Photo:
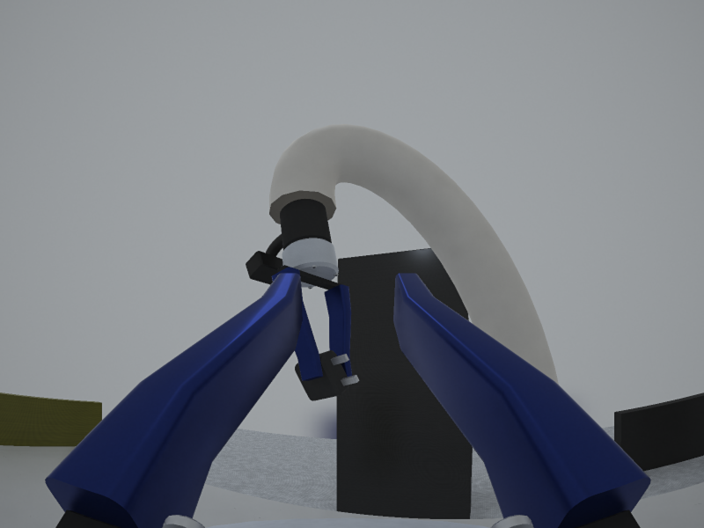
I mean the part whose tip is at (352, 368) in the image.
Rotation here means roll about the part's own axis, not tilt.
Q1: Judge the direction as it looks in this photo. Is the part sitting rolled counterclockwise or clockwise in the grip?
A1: Counterclockwise
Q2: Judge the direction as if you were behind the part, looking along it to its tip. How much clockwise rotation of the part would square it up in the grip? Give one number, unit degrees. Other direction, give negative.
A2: -27.8
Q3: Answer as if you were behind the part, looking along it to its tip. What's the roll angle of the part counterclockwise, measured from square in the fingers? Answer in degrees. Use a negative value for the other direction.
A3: -27.8
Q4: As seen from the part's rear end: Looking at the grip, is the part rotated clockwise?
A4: Yes
